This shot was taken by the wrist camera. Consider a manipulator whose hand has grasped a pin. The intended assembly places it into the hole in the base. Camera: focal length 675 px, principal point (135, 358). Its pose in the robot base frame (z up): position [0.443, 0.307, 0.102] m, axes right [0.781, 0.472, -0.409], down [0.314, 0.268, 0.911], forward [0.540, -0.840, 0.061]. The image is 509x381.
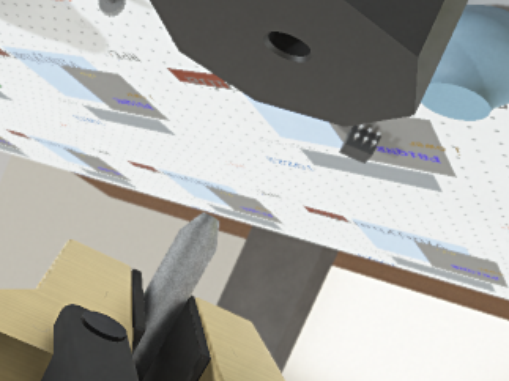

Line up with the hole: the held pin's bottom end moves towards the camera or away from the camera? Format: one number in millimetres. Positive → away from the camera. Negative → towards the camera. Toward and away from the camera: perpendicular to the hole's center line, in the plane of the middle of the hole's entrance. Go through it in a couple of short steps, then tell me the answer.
Tip at (210, 217), hole at (287, 47)
Gap along the axis ≈ 26.1 mm
Pushed straight in, it lands at (289, 42)
Its miss has a component of 5.2 px towards the camera
Scale that way ≈ 3.28 px/mm
Offset = 5.2 / 3.28 = 1.6 mm
=> 1.6

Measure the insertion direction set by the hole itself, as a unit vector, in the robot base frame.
[0.00, 0.00, -1.00]

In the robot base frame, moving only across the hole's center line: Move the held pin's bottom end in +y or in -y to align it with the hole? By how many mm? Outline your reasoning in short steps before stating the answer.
Move right ≈ 0.0 mm, along [0.83, 0.55, 0.00]
Move away from the camera ≈ 1.6 mm, along [0.55, -0.83, 0.00]
y: 0.0 × 0.55 + 1.6 × -0.83 = -1.3 mm
=> 1.3 mm -y

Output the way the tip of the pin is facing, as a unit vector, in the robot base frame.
[0.09, 0.04, -1.00]

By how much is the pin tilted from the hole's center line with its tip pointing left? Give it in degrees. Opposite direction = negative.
-5

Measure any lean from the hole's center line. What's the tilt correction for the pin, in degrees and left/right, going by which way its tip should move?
5° left
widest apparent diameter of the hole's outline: 45 px
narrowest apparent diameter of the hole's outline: 20 px
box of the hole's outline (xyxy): [266, 34, 308, 60]
